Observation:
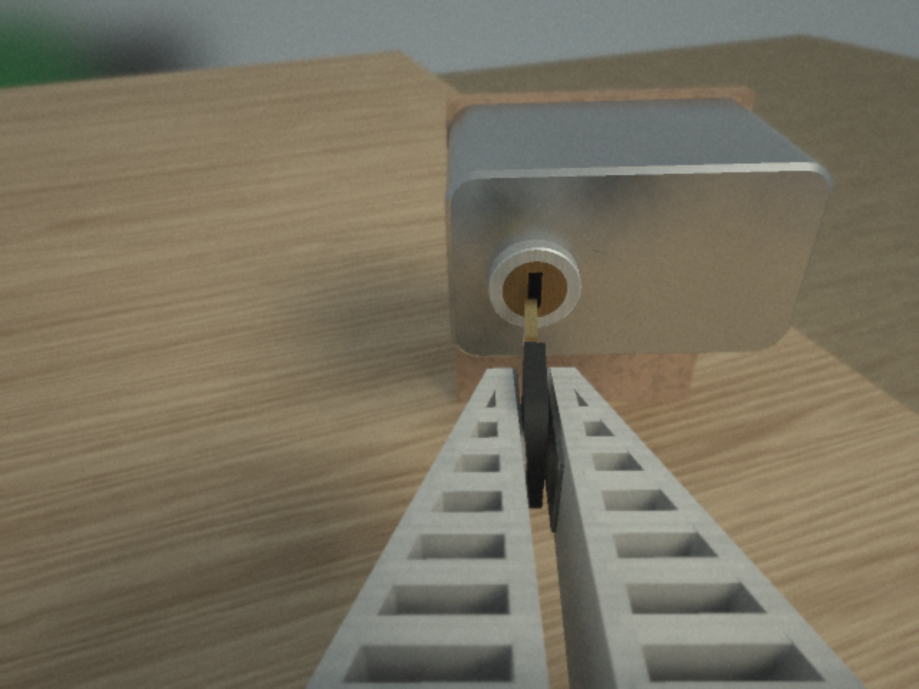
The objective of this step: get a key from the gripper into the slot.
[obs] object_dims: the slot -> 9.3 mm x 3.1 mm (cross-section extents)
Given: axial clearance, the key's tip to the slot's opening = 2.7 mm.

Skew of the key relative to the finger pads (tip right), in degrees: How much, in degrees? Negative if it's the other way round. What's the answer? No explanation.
4
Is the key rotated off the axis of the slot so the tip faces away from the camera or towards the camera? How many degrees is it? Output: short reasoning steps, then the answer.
Tip at (530, 306)
50 mm back along its center line: (533, 456)
If it were straight, that would be at (554, 466)
The difference has a component of 12.2 px towards the camera
At about 4.39 px/mm, that's 12.2 / 4.39 = 2.8 mm
Its rear end leans asin(2.8 / 50) = 3° that way, so its tip points away from the camera
So: away, 3°
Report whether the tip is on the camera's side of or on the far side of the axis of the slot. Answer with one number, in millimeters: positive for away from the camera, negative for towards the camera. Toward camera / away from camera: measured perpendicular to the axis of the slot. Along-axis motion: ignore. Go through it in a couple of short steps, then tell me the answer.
Tip at (530, 306), slot at (534, 290)
Gap along the axis ≈ 2.7 mm
Pushed straight in, it lands at (529, 300)
Its miss has a component of 9.2 px away from the camera
Scale that way ≈ 3.74 px/mm
Offset = 9.2 / 3.74 = 2.5 mm
So: 2.5
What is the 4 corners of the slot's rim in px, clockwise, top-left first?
(528, 272), (542, 272), (540, 307), (527, 307)
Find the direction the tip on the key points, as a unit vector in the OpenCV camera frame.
[0.08, -0.53, 0.84]
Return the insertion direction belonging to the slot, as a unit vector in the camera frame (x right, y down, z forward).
[0.01, -0.57, 0.82]
